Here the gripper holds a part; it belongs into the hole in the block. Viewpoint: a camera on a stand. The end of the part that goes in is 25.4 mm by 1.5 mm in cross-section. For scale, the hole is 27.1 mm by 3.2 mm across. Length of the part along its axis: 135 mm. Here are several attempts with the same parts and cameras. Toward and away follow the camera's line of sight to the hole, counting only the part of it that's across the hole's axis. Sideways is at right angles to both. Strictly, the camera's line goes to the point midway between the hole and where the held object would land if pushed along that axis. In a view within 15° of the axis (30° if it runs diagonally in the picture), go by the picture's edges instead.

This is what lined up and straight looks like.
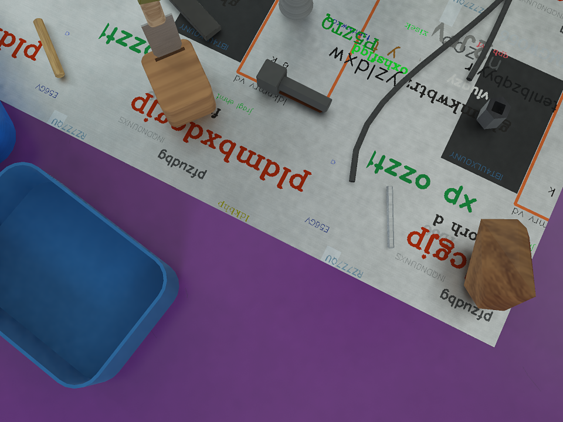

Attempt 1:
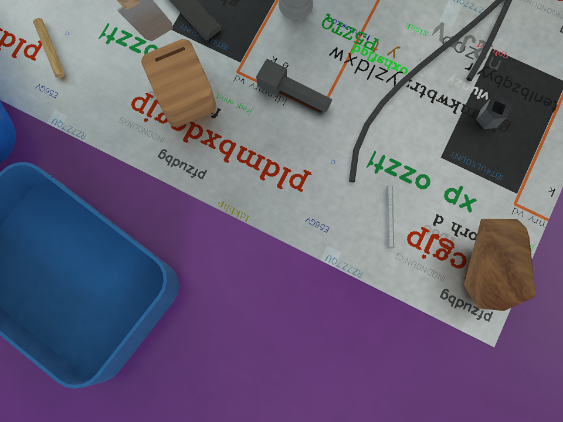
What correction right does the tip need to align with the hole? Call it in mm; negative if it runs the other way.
0

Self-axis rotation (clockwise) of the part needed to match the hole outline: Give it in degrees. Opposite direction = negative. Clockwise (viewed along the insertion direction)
2.4

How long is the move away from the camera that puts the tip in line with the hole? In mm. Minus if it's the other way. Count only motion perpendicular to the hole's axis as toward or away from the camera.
-6

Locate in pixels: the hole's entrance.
(170, 54)

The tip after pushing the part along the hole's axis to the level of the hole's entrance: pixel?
(167, 48)

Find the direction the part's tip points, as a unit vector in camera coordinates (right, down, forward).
[0.22, 0.17, 0.96]

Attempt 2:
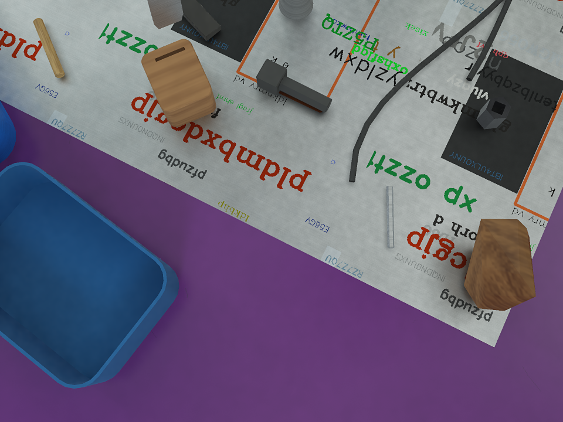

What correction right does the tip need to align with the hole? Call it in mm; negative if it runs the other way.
-9

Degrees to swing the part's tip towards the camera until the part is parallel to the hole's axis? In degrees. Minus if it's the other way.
-5.9

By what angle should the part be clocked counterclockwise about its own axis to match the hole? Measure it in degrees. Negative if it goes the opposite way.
-1.9

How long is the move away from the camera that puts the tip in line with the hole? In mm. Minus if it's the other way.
-12

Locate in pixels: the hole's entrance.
(170, 54)

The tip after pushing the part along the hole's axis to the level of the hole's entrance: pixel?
(175, 39)

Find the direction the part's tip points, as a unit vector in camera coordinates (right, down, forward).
[-0.03, 0.32, 0.95]

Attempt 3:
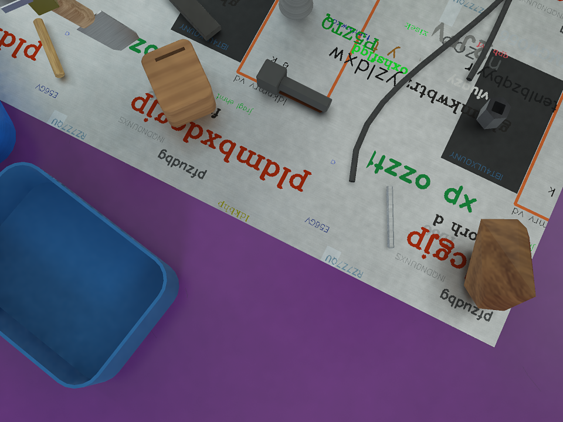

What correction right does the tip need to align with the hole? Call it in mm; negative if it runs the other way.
27

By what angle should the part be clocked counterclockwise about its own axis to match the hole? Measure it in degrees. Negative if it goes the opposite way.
0.0

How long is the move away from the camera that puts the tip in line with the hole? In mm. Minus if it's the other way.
-21

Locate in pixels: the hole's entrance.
(170, 54)

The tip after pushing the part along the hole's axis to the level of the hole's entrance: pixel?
(131, 46)

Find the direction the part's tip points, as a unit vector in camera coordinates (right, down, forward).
[0.35, 0.08, 0.93]

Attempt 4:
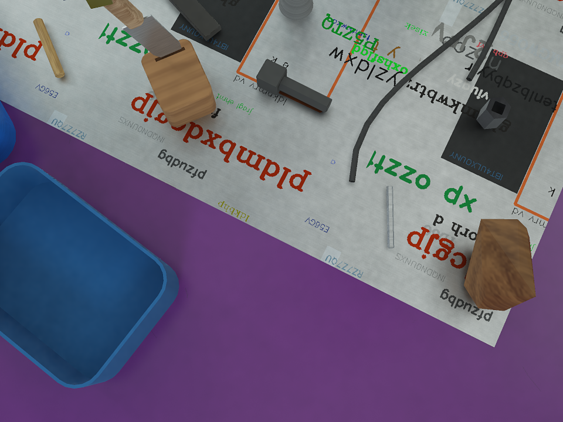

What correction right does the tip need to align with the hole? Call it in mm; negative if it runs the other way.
-1

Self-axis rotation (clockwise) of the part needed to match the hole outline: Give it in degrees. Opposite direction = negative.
-9.1

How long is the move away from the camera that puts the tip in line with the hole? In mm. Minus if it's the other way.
2

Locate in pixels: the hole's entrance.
(170, 54)

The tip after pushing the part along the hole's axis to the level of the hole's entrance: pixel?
(172, 55)

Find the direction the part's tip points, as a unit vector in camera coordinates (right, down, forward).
[0.31, 0.19, 0.93]

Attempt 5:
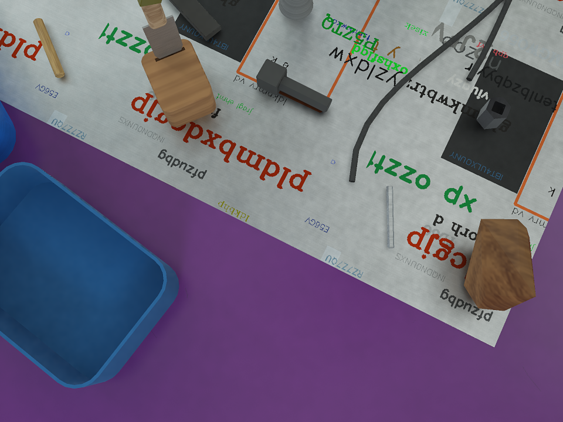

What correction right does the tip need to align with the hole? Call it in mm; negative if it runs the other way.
0

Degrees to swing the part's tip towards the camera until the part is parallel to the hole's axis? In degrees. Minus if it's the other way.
0.1

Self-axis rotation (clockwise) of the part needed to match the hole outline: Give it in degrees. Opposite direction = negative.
0.0

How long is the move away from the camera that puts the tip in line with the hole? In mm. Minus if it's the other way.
0

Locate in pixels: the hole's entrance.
(170, 54)

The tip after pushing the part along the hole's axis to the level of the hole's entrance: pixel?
(170, 54)

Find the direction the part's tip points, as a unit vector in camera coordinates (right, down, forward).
[0.00, 0.20, 0.98]

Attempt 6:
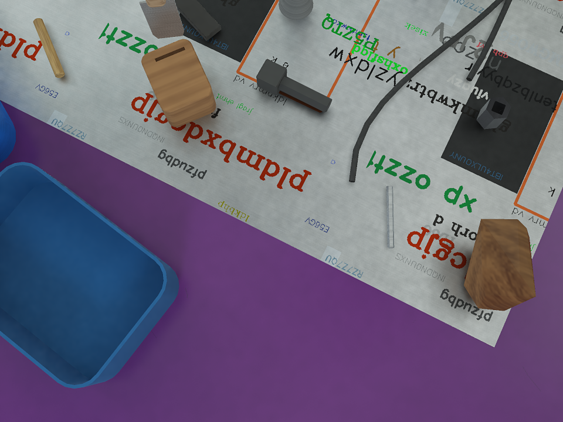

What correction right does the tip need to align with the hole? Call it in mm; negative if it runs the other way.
-5

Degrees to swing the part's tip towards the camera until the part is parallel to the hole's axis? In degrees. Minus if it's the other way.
0.0

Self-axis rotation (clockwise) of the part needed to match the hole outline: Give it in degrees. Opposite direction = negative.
-17.4

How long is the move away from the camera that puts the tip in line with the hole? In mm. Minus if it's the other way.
-1

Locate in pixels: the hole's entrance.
(170, 54)

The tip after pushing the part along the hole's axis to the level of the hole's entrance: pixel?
(175, 51)

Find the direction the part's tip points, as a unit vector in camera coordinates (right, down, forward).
[0.00, 0.20, 0.98]

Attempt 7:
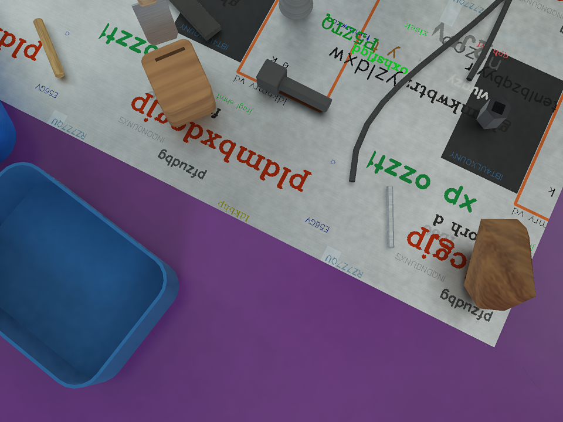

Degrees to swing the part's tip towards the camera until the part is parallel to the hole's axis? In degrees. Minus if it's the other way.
-5.9

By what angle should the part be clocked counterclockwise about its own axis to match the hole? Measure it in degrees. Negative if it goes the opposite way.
4.8

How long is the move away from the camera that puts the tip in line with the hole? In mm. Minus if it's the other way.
0

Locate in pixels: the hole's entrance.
(170, 54)

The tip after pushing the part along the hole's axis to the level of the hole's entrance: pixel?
(169, 53)

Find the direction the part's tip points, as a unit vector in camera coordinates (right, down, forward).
[0.05, 0.29, 0.96]
